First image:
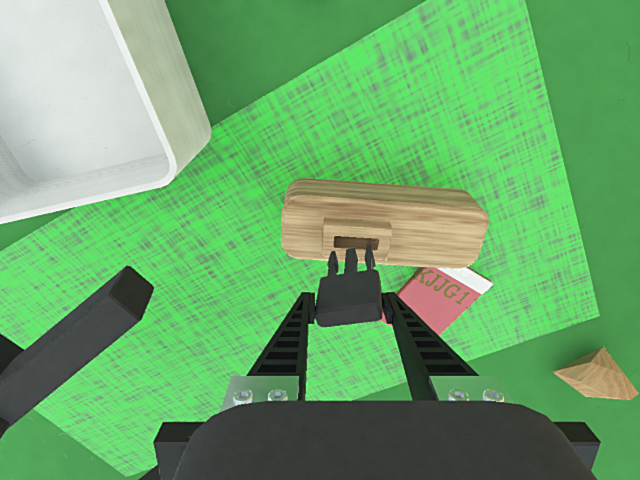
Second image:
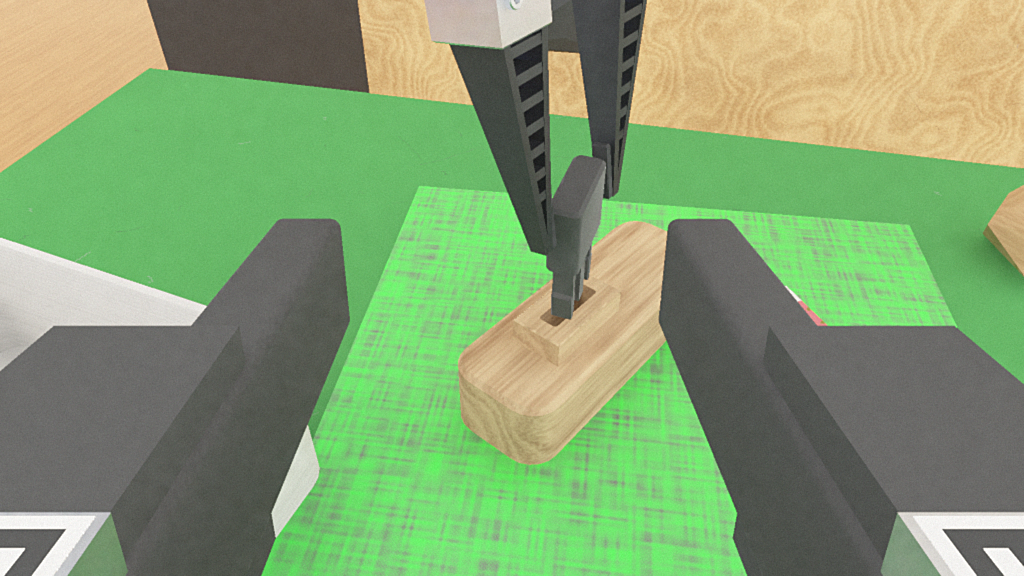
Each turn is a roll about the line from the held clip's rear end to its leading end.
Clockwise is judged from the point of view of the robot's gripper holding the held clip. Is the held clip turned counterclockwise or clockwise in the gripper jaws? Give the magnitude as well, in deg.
15 degrees counterclockwise

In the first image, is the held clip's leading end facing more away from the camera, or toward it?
away

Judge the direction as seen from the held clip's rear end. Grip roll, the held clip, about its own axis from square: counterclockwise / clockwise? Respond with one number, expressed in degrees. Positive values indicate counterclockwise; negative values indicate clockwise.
15

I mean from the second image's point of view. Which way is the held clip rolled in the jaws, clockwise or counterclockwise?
counterclockwise

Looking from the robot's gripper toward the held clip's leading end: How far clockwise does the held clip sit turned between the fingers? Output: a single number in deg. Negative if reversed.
-15
